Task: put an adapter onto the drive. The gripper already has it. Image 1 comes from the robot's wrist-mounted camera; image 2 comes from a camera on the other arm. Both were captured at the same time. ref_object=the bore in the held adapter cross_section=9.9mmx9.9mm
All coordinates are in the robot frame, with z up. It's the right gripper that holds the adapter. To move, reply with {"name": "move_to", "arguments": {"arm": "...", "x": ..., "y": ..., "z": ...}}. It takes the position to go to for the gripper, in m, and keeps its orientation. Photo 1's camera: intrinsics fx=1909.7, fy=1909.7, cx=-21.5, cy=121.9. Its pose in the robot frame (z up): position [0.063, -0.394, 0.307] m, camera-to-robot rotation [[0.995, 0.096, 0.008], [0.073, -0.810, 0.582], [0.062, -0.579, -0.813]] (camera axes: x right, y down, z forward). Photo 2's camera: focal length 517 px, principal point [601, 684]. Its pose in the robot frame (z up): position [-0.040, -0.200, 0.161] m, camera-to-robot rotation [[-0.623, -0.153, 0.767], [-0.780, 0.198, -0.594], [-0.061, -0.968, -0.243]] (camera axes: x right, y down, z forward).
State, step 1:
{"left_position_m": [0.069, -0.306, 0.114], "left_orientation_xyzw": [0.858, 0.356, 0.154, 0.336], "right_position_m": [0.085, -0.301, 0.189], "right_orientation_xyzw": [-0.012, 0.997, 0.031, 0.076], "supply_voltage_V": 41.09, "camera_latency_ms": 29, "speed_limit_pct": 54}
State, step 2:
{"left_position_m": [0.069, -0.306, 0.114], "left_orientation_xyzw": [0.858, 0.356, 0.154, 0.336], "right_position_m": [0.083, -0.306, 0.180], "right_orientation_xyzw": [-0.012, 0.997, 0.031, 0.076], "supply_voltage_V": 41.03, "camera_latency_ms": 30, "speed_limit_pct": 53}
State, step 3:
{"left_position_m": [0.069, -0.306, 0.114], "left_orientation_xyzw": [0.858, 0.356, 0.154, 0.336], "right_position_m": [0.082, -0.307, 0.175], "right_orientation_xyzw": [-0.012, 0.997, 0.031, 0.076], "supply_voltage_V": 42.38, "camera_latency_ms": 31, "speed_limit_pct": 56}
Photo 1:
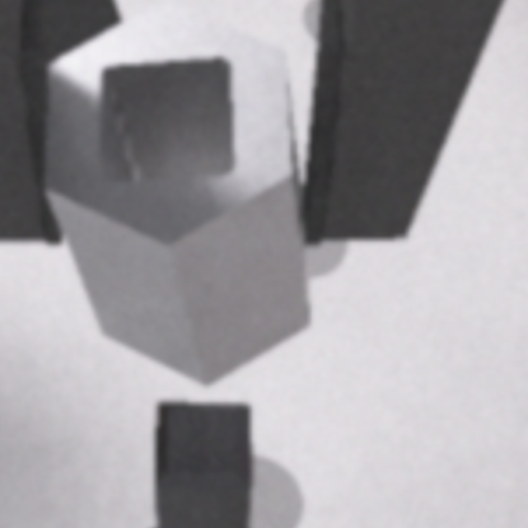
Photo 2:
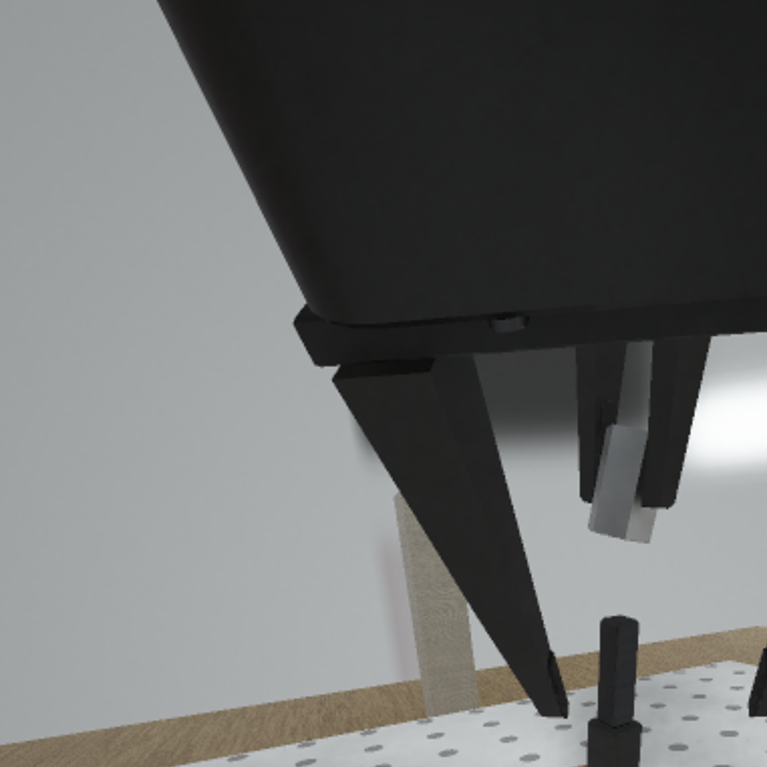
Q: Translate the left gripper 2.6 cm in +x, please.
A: {"name": "move_to", "arguments": {"arm": "left", "x": 0.095, "y": -0.306, "z": 0.114}}
